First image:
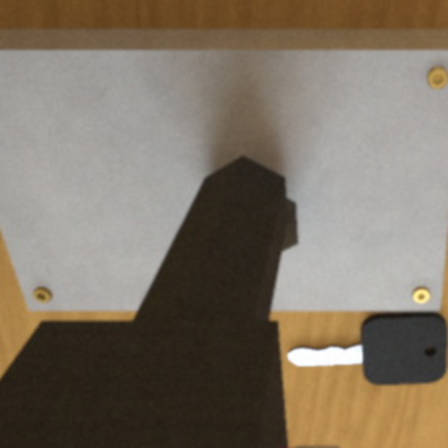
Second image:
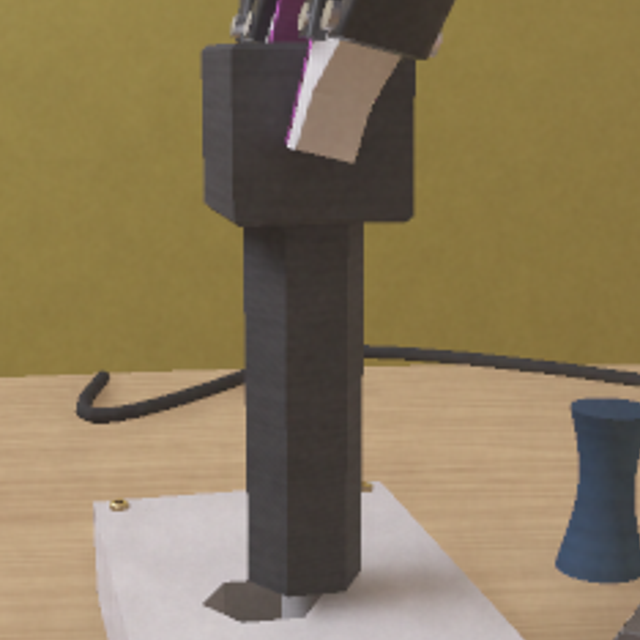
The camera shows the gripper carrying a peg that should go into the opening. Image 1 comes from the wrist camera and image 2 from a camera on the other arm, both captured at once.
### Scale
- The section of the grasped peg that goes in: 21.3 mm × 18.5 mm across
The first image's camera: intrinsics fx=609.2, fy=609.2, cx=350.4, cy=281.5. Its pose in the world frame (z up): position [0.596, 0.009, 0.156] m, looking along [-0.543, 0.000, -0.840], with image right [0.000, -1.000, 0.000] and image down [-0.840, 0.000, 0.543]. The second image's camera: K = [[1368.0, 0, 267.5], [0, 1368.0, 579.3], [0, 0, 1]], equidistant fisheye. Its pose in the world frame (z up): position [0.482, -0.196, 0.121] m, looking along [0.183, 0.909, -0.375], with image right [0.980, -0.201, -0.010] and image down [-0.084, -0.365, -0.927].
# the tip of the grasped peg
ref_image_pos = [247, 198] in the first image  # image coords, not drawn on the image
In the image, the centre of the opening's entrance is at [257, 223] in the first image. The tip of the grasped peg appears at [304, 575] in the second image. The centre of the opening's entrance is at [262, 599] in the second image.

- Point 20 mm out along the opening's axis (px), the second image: [261, 496]
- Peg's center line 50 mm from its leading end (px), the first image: [203, 329]
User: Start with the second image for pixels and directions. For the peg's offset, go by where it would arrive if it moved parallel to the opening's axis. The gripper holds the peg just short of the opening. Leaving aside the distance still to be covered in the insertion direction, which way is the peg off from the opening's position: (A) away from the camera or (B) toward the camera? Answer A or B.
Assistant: A
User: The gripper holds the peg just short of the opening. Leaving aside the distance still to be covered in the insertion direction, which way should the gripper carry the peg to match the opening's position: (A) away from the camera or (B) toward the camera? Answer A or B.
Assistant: B
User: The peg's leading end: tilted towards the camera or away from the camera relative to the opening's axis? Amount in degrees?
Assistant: 0°
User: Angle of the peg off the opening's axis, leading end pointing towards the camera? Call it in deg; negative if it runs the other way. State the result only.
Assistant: 0
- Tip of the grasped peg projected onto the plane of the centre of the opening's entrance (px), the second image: [304, 593]
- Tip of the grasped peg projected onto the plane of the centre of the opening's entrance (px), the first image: [249, 192]
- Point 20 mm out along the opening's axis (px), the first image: [245, 266]
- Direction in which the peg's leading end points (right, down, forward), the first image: [0.00, -0.54, 0.84]
